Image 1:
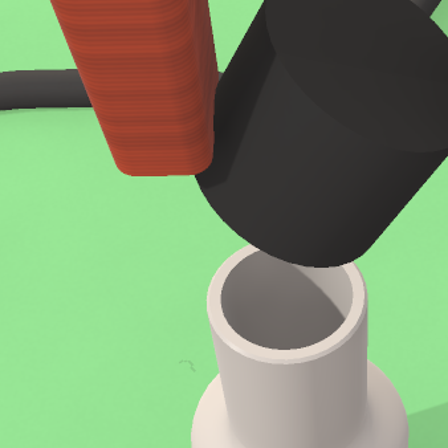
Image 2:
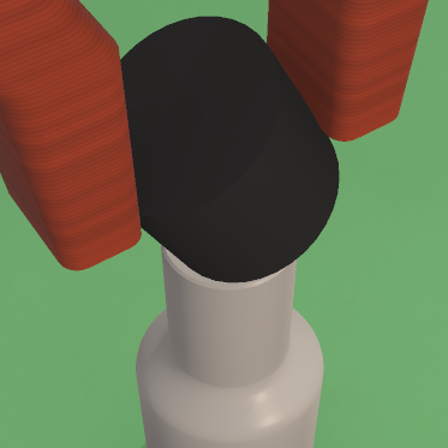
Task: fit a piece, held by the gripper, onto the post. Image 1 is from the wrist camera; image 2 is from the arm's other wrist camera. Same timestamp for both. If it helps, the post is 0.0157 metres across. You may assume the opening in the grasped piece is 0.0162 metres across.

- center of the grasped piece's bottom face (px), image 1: x=287, y=181
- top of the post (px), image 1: x=286, y=295
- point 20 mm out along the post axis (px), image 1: x=272, y=143
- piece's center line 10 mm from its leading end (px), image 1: x=339, y=106
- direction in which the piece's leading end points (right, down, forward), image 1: [-0.46, 0.45, 0.76]
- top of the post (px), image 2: x=229, y=234
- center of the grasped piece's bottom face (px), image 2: x=249, y=194
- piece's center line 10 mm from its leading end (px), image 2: x=207, y=148
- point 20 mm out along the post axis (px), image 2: x=229, y=91
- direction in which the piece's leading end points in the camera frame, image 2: [0.44, 0.23, 0.87]
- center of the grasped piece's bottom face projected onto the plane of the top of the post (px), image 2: x=248, y=263
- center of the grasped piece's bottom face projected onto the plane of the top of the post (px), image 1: x=293, y=256

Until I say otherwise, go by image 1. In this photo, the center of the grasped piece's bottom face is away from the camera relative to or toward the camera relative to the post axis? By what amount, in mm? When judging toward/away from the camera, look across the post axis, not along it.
5 mm away

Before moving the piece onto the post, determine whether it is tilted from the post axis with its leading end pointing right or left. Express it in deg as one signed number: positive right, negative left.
-28.8

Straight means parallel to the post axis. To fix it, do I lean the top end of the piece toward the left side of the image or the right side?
Left side

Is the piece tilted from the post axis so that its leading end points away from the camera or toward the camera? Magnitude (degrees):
3.1° away

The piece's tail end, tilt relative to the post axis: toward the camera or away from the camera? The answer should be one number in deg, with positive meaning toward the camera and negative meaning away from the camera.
3.1

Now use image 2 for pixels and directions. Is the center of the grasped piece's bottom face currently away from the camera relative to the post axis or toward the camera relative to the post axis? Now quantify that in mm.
4 mm toward

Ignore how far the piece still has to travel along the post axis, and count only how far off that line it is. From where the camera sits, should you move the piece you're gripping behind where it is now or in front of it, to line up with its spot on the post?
Behind

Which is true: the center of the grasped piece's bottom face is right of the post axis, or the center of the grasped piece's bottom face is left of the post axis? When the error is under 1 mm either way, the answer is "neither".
right

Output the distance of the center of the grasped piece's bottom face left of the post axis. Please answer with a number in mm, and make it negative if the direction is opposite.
-2
